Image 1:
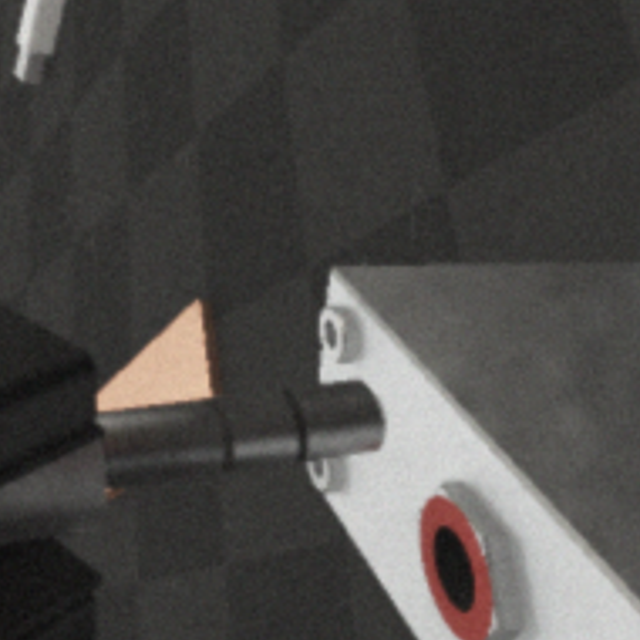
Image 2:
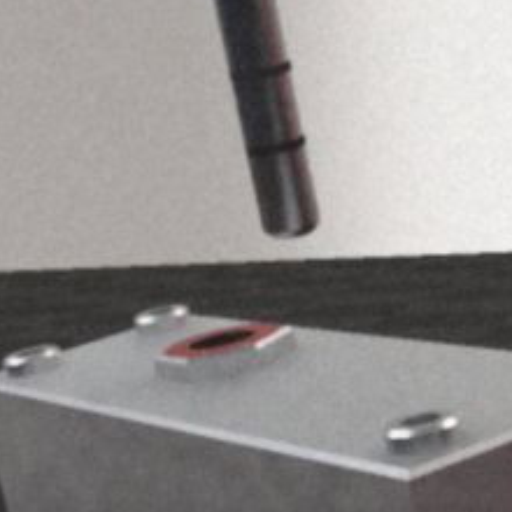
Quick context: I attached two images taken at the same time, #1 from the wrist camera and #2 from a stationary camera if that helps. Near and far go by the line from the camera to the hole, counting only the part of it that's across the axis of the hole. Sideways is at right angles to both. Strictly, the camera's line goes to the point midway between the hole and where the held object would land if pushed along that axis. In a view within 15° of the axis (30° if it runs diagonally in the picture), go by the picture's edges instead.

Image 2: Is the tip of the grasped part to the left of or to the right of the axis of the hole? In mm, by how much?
right, 9.7 mm

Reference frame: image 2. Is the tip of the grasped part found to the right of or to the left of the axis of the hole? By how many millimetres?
right, 9.7 mm

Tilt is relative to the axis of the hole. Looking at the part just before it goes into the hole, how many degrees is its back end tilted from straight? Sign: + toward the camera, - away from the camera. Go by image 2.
+5°

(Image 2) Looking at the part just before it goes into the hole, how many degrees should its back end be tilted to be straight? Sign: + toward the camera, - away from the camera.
-5°

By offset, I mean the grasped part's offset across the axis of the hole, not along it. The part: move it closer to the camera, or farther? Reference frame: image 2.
Closer

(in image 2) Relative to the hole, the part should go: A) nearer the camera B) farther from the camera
A

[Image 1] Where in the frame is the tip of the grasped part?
(373, 413)

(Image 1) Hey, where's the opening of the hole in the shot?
(454, 568)

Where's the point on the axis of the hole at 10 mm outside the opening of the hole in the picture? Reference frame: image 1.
(357, 574)

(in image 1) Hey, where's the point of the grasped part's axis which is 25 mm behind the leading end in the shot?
(134, 446)

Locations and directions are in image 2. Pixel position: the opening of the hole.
(221, 340)

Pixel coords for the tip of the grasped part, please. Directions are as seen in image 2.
(294, 233)

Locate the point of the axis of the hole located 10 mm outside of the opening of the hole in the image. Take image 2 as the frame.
(199, 242)

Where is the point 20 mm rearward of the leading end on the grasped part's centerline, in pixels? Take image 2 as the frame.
(253, 39)

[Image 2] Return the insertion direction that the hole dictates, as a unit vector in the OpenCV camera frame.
[0.20, 0.92, 0.35]

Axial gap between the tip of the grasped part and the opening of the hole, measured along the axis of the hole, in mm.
7.5 mm

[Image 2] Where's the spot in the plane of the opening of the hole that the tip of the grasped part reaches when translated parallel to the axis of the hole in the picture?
(309, 302)

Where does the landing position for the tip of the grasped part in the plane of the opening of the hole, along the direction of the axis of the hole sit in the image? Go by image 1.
(443, 410)
